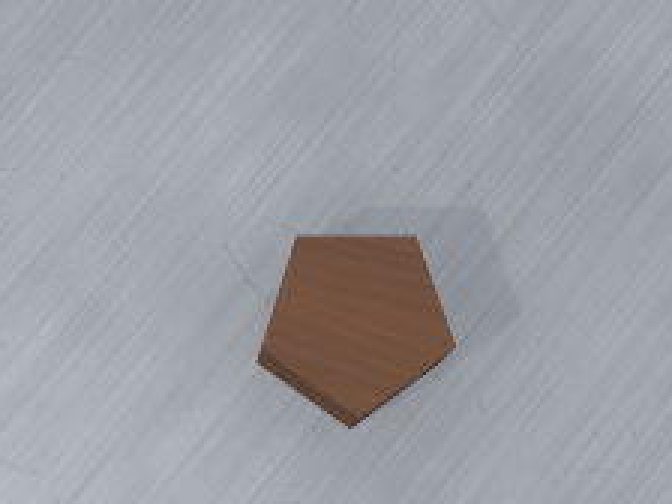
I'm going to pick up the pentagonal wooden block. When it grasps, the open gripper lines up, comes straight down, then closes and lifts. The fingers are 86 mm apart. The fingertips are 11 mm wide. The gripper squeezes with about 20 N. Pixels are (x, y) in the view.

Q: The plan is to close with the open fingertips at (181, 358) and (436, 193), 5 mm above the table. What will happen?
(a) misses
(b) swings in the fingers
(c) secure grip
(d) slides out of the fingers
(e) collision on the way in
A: d
